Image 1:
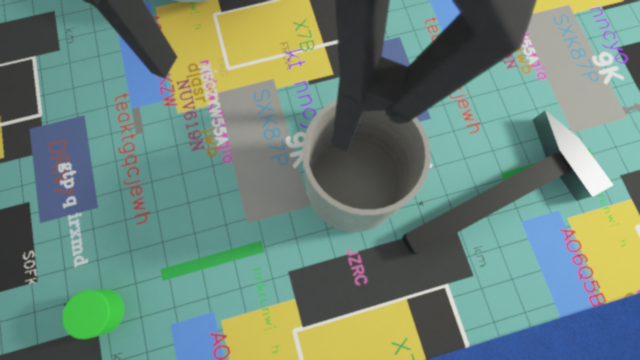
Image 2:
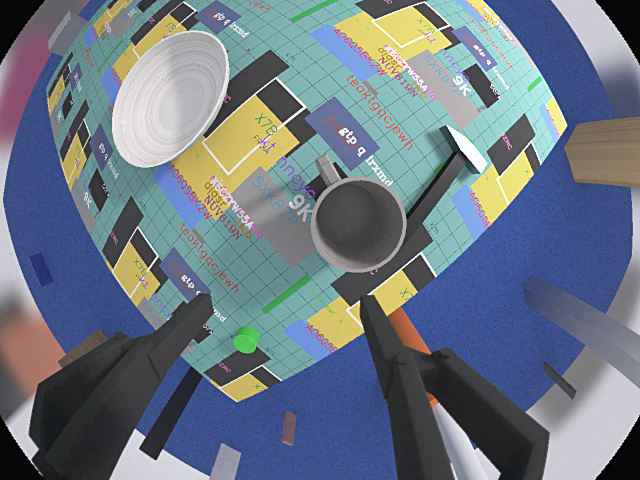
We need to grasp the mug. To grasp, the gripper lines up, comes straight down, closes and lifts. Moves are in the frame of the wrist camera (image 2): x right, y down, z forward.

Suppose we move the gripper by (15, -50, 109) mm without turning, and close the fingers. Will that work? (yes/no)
yes
